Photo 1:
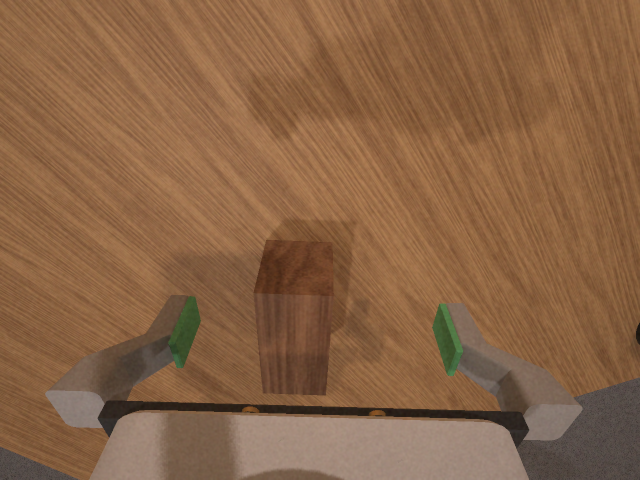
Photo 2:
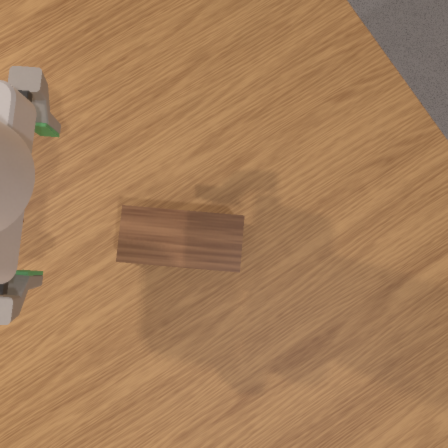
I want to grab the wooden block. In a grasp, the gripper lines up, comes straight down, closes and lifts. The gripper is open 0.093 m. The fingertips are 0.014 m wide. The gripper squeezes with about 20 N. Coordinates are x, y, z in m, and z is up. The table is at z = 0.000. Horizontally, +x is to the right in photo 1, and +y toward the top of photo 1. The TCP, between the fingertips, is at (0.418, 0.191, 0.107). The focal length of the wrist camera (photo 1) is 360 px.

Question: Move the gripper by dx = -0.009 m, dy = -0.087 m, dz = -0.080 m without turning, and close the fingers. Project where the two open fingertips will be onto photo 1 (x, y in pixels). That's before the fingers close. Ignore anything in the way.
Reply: (242, 313) and (372, 317)

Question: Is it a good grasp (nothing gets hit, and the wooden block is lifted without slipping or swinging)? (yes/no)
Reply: yes
